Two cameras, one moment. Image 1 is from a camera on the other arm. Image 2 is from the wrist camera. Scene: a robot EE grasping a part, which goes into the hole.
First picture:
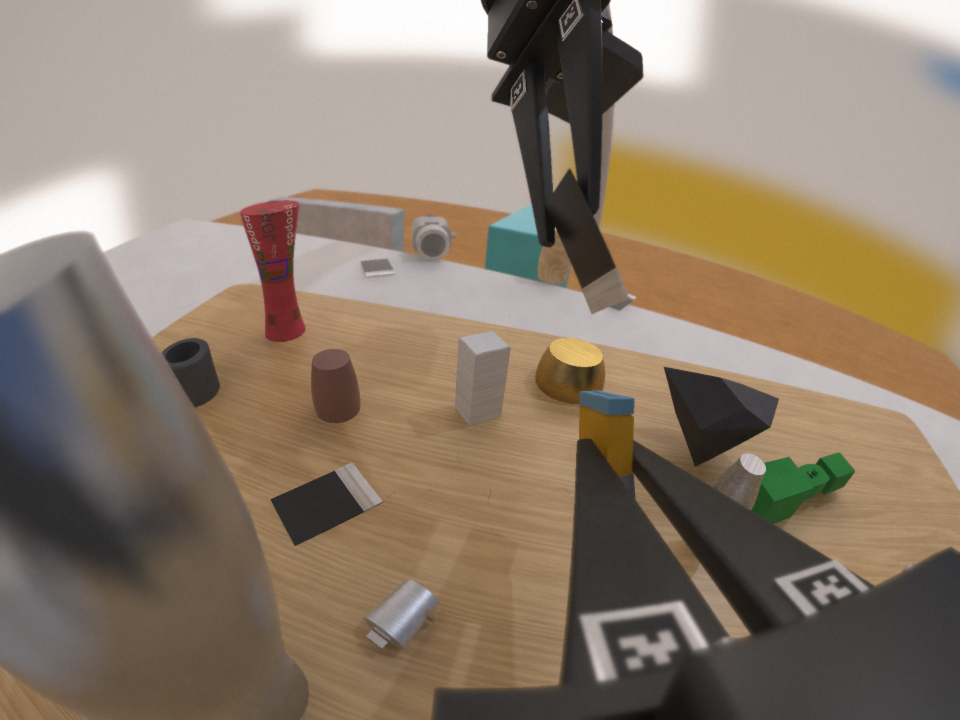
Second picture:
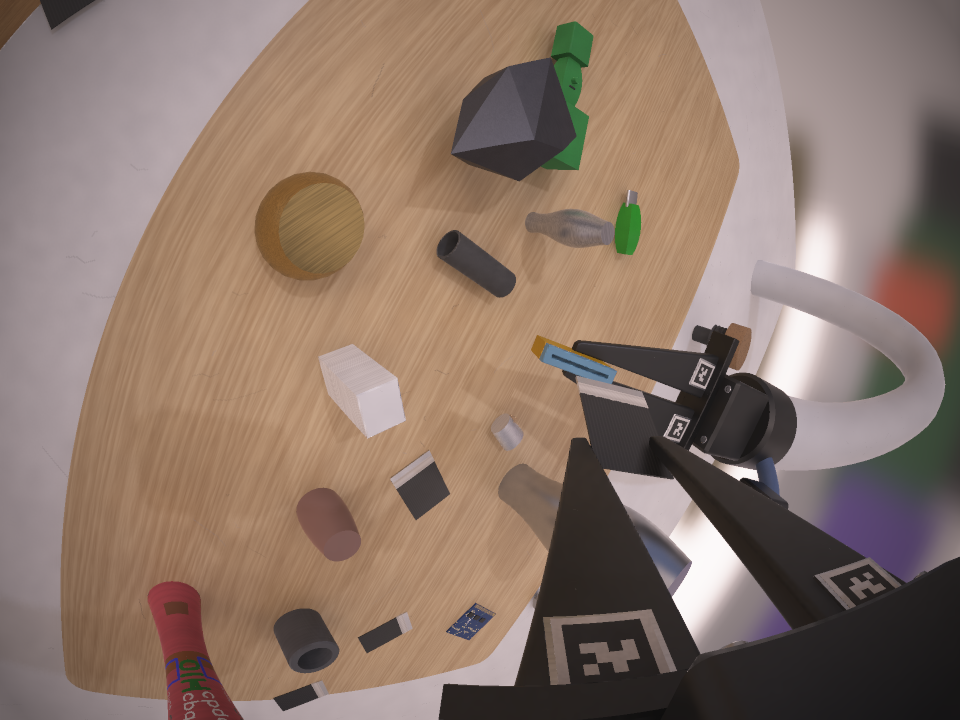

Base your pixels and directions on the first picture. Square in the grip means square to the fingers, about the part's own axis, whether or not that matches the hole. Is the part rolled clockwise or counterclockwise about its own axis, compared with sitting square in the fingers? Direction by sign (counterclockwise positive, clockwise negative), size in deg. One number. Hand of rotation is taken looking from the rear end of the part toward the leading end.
-15
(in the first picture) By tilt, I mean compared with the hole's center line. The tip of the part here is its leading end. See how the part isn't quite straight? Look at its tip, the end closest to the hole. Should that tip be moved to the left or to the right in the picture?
Left
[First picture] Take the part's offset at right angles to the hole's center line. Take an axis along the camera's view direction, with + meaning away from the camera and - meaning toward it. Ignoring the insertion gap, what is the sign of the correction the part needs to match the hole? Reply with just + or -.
+
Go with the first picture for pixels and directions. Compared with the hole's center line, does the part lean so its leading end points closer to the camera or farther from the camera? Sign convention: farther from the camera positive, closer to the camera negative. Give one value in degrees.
7
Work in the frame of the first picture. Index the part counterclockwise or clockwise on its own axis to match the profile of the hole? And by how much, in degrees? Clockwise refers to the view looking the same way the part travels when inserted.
7° clockwise
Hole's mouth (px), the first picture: (603, 393)
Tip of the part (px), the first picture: (608, 307)
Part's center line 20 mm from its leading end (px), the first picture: (586, 252)
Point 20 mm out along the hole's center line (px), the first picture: (603, 334)
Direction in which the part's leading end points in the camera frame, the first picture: [0.37, 0.93, -0.01]
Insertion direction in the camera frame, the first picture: [0.00, 1.00, -0.01]
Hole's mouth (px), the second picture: (581, 367)
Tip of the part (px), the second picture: (609, 385)
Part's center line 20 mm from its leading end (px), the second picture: (620, 419)
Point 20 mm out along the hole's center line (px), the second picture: (596, 380)
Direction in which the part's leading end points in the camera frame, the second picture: [0.04, -0.57, 0.82]
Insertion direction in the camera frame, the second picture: [-0.10, -0.25, 0.96]
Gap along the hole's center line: 0.029 m
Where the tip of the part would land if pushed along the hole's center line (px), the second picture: (585, 365)
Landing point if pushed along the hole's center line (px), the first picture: (609, 394)
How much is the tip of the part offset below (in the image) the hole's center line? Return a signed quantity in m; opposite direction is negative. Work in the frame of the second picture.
-0.001
